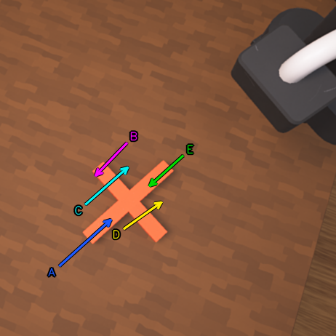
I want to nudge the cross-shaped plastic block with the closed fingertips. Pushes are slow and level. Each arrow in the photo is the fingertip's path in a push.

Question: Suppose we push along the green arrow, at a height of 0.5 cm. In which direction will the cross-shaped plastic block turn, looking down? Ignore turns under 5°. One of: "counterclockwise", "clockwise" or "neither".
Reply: neither
